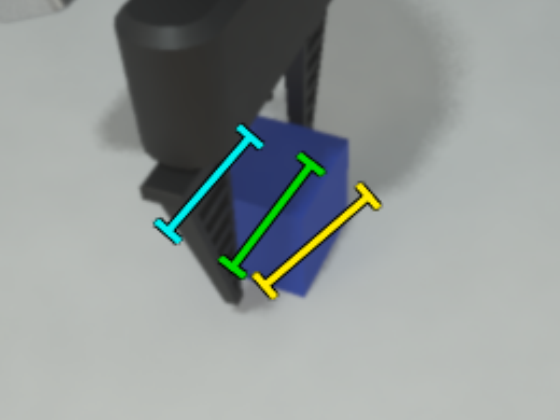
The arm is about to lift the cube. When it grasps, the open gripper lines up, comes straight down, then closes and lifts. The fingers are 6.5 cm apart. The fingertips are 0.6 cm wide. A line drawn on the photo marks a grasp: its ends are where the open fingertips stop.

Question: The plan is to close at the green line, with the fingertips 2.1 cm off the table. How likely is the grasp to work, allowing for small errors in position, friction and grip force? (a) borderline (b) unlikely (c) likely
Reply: c
